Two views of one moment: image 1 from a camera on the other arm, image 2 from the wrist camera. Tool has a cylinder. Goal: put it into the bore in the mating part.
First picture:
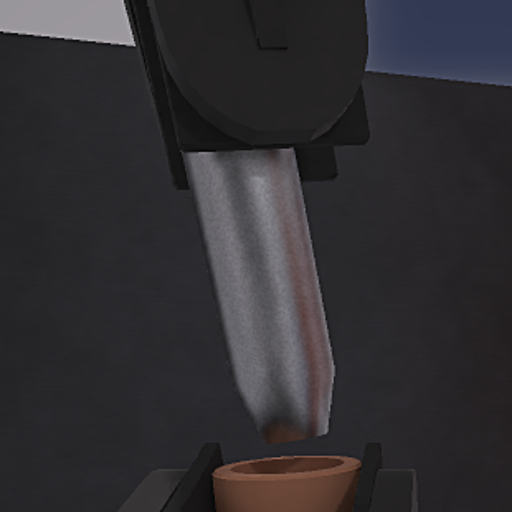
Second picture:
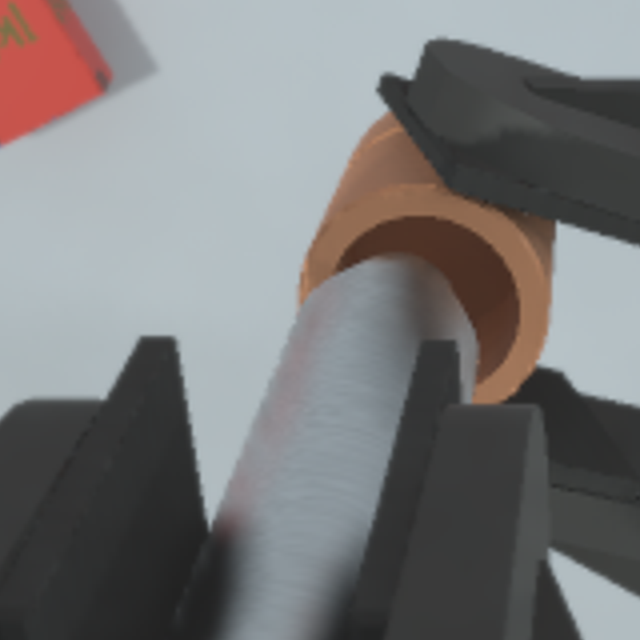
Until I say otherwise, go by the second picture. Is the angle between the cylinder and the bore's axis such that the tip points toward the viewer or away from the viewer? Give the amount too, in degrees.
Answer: toward, 7 deg
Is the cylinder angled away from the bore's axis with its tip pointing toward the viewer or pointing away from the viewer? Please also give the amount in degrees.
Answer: toward, 7 deg
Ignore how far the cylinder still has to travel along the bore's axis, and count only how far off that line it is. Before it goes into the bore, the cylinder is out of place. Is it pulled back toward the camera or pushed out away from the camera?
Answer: Pulled back
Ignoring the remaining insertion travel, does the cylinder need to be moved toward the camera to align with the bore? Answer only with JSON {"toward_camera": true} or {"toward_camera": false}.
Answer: {"toward_camera": false}
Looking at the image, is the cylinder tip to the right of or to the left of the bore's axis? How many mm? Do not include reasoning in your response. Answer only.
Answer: left, 1.9 mm
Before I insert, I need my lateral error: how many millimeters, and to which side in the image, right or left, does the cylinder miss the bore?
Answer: 1.9 mm, left
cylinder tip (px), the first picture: [296, 437]
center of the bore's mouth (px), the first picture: [288, 465]
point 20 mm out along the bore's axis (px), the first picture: [274, 311]
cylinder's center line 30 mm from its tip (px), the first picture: [249, 205]
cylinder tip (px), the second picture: [400, 303]
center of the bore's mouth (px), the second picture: [424, 309]
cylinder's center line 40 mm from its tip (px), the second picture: [310, 601]
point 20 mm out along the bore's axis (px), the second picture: [400, 407]
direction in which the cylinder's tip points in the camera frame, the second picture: [0.00, -0.57, 0.82]
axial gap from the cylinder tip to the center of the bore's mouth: 3.4 mm
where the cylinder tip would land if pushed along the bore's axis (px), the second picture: [404, 289]
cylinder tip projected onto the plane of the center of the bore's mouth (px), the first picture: [298, 462]
